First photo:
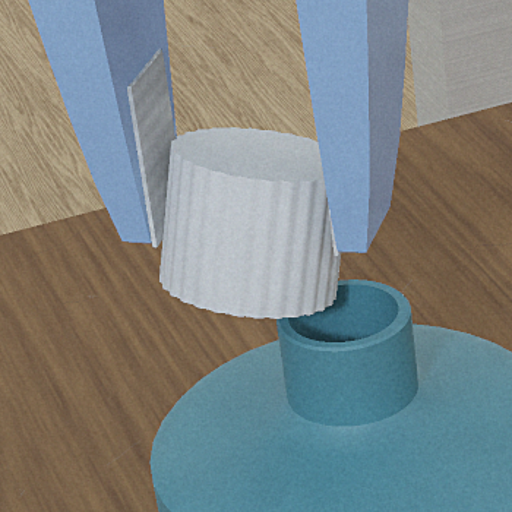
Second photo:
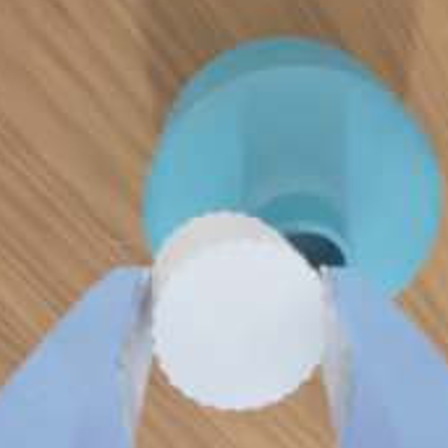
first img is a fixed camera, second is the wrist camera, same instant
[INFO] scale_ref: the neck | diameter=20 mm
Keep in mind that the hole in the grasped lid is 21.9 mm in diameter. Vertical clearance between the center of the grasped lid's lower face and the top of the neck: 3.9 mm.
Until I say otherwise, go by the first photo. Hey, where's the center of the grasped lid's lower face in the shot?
(248, 286)

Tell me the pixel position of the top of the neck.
(343, 312)

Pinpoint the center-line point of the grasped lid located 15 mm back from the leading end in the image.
(258, 190)

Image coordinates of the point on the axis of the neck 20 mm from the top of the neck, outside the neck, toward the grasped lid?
(328, 193)

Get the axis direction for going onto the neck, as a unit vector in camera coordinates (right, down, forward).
[0.06, 0.83, 0.56]

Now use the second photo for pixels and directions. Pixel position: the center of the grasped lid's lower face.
(223, 284)

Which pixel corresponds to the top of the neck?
(302, 272)

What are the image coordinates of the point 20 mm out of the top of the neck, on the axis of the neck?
(315, 339)

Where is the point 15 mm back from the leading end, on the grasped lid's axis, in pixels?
(237, 314)

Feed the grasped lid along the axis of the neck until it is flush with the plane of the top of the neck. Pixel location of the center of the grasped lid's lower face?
(224, 272)

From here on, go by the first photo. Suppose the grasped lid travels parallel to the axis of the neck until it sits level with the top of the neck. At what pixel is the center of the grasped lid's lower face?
(251, 308)

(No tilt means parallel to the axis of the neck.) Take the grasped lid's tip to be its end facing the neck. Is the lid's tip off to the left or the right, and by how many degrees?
The left, 13°

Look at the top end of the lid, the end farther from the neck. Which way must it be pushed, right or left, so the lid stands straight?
Left

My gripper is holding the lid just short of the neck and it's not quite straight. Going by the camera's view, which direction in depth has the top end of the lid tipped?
Away from the camera

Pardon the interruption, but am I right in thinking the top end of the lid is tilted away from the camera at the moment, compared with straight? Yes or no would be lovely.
Yes

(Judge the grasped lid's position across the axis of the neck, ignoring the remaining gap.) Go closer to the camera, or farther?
Closer.

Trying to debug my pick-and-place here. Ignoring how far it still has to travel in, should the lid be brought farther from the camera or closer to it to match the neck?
Closer

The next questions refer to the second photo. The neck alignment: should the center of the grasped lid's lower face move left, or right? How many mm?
14.1 mm right
